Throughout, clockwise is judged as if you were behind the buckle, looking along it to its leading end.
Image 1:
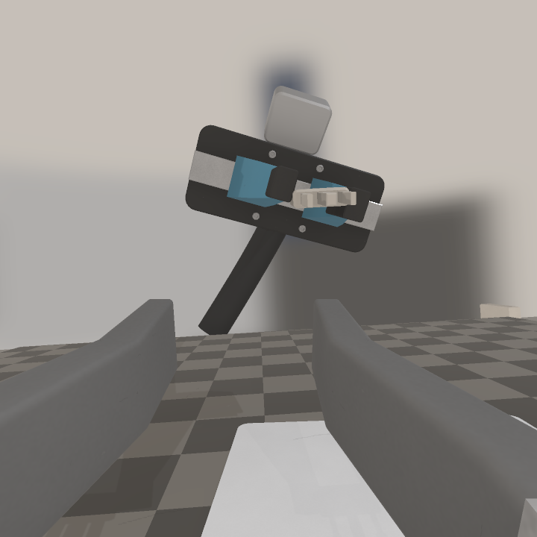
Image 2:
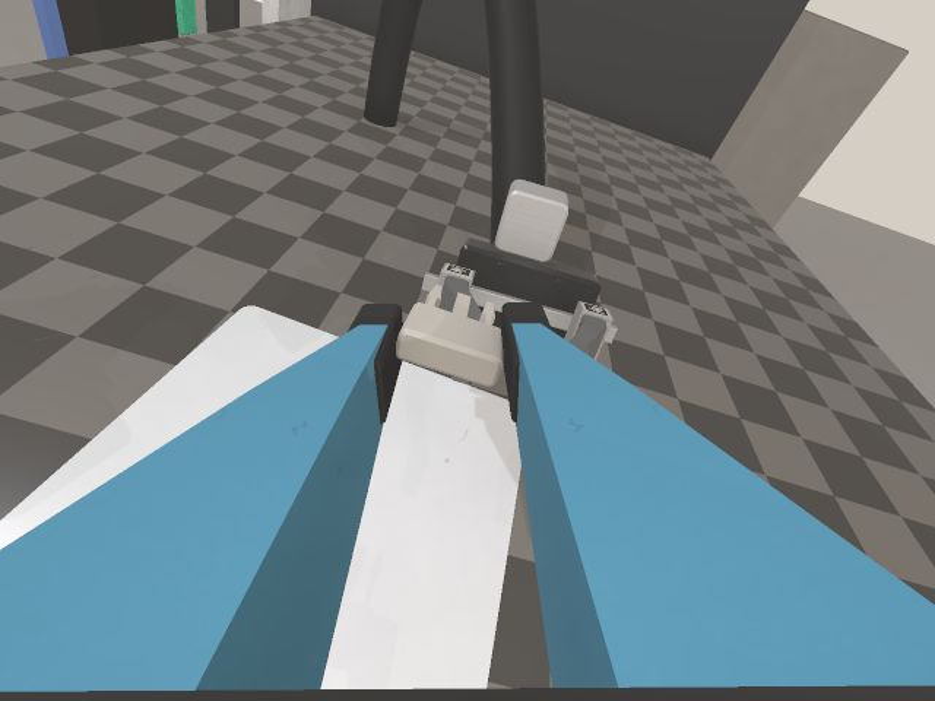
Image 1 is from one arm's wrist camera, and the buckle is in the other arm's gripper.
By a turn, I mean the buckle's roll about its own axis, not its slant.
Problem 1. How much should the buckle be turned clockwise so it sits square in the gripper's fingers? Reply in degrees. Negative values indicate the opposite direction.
-18

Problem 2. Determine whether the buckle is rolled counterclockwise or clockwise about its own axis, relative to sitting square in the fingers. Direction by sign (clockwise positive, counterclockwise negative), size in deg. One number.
18
